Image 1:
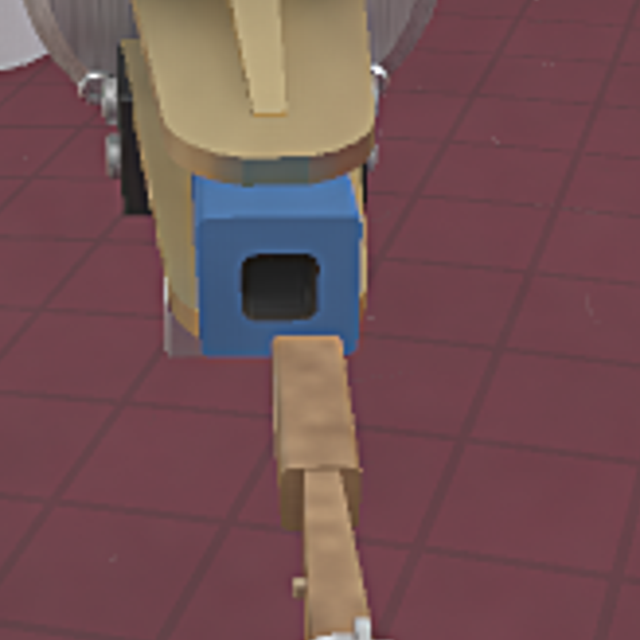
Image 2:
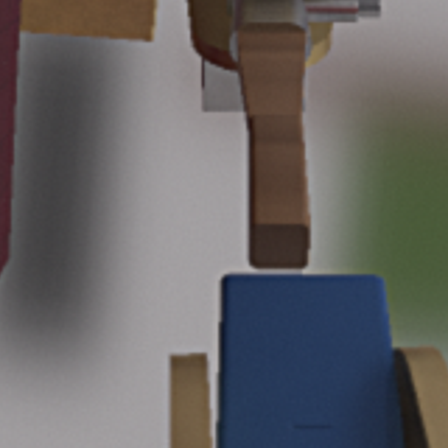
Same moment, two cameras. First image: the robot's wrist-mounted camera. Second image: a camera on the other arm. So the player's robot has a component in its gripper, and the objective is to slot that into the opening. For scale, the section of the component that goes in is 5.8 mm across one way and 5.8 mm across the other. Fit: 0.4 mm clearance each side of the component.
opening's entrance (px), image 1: [279, 287]
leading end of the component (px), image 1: [306, 363]
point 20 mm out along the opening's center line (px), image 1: [298, 412]
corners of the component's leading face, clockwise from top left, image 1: [270, 333], [342, 333], [340, 392], [270, 393]
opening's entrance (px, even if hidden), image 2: [299, 333]
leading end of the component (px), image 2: [279, 247]
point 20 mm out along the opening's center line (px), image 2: [292, 196]
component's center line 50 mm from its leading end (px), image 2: [269, 8]
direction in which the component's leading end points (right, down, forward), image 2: [-0.05, 0.71, -0.71]
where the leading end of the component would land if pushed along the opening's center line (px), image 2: [281, 321]
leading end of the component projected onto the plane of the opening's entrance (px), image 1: [296, 303]

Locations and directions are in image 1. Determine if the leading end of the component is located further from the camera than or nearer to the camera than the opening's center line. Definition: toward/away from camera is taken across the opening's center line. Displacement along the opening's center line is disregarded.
further

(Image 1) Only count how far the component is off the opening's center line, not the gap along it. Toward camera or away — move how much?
2 mm toward the camera.

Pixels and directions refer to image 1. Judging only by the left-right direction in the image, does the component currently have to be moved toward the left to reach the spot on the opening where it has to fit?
Yes
